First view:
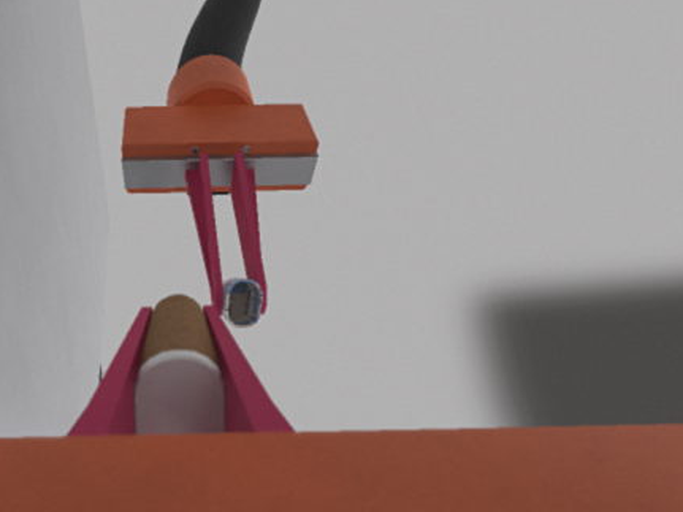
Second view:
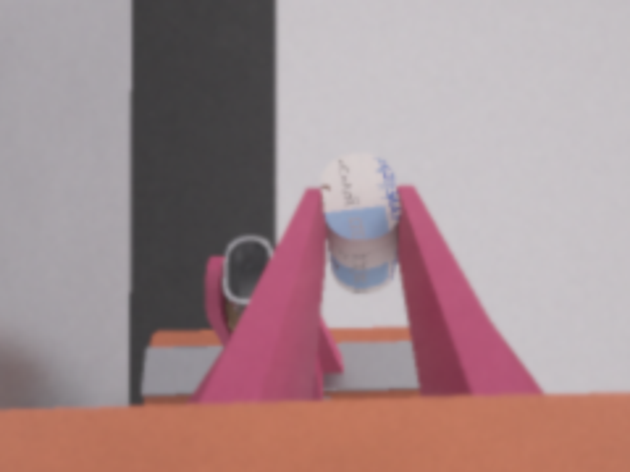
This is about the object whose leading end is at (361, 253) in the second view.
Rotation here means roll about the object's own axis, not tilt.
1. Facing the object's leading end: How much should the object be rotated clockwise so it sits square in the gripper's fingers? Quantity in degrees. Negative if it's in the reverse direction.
-6
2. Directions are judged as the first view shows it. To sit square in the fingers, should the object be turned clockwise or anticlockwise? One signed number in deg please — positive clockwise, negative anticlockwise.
-6
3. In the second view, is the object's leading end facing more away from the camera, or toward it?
Away
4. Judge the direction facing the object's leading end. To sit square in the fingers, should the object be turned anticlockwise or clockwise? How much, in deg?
6 degrees anticlockwise
